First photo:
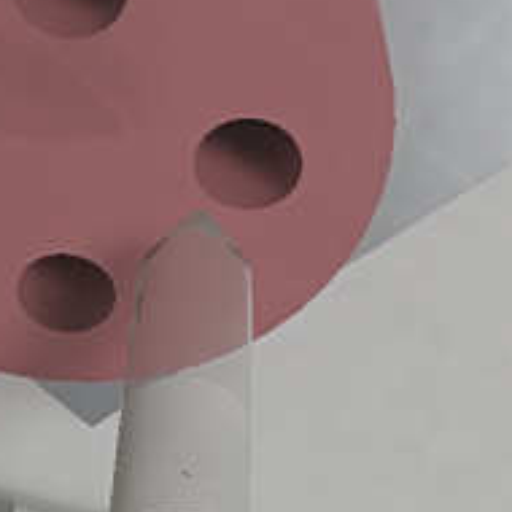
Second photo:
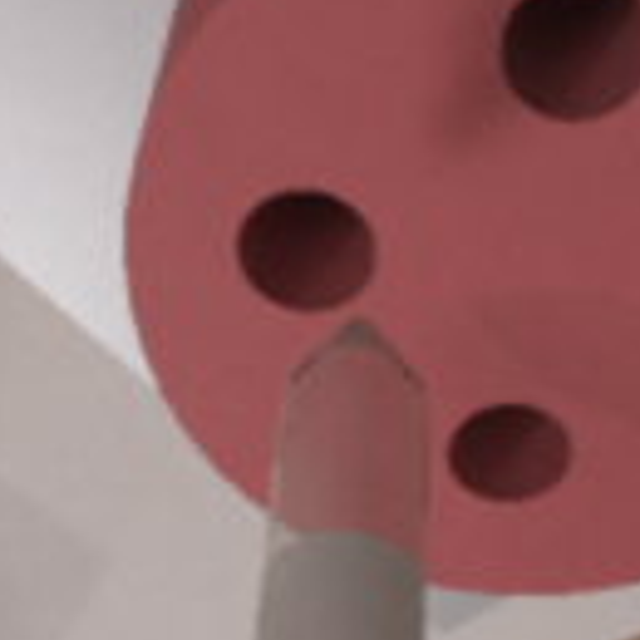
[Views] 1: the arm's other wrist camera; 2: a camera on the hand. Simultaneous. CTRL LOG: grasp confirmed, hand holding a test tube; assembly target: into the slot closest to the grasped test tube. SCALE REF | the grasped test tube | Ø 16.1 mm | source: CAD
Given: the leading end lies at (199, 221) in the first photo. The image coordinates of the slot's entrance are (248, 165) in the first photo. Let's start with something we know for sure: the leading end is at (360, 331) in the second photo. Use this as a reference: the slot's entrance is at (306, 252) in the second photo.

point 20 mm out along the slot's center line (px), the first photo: (246, 237)
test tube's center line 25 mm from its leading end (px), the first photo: (191, 327)
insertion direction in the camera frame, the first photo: [0.00, -0.72, 0.70]
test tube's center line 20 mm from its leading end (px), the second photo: (353, 439)
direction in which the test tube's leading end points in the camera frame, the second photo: [0.00, -0.72, 0.70]
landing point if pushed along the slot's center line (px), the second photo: (364, 254)
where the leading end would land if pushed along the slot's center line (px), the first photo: (203, 163)
